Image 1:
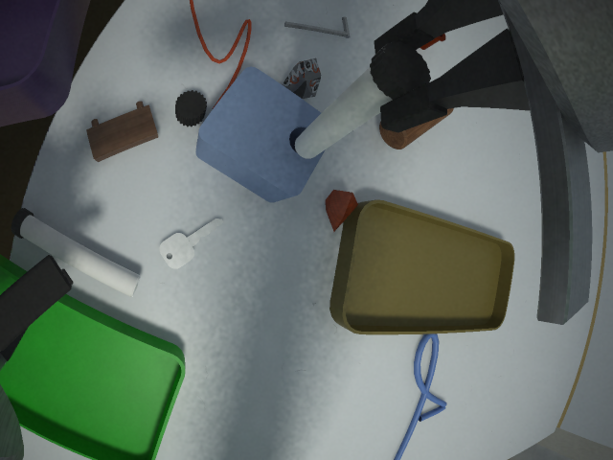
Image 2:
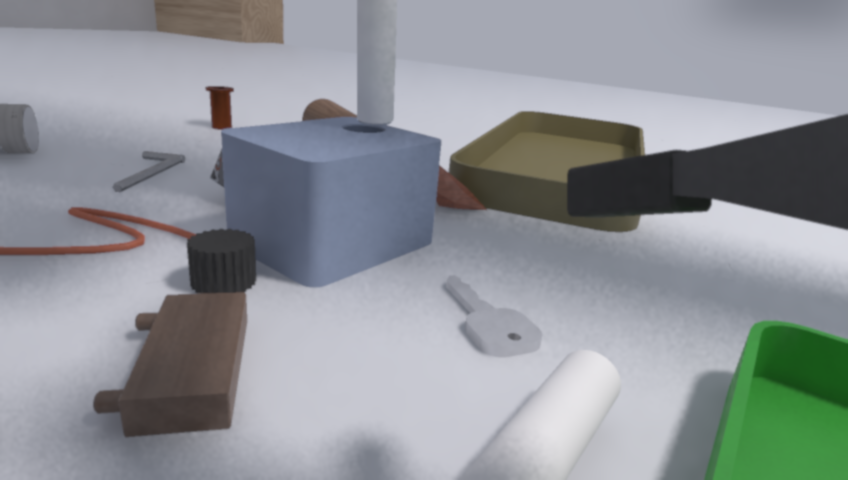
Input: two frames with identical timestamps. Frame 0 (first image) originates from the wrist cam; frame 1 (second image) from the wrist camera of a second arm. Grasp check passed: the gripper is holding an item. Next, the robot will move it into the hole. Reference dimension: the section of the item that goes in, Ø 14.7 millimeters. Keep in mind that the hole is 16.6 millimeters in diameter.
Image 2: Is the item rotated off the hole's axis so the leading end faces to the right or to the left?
right
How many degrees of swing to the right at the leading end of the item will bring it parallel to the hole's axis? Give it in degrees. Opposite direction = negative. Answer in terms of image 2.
-2
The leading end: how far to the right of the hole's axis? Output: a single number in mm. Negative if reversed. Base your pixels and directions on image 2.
4.5
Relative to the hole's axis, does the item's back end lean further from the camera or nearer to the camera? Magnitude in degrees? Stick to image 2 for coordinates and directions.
4° nearer
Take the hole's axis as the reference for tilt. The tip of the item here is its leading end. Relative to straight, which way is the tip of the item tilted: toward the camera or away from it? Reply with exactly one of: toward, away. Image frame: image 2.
away
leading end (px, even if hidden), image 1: (306, 146)
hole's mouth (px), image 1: (303, 140)
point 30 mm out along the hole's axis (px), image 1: (326, 124)
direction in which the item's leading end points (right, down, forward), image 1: [-0.31, 0.00, 0.95]
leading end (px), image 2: (375, 121)
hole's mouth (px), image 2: (363, 128)
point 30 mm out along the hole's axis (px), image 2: (366, 49)
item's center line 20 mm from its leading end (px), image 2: (376, 69)
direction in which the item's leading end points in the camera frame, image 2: [-0.05, 0.90, 0.44]
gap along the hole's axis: 3.2 mm
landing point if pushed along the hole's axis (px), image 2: (374, 129)
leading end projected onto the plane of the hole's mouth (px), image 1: (304, 147)
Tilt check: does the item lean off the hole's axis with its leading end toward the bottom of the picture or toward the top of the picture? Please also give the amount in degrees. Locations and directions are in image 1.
1° down
